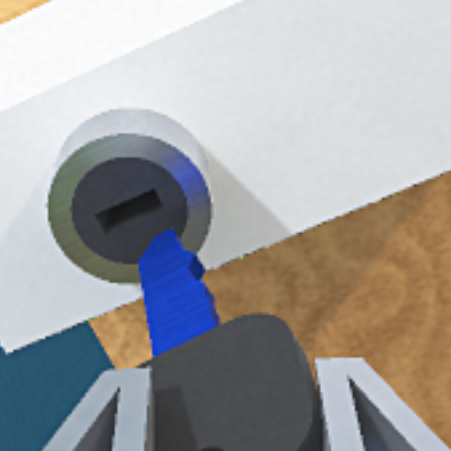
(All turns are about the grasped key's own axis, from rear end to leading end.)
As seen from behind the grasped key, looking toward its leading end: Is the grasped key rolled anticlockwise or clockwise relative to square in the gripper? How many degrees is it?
Anticlockwise, 25 deg

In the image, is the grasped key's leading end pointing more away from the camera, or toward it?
Away
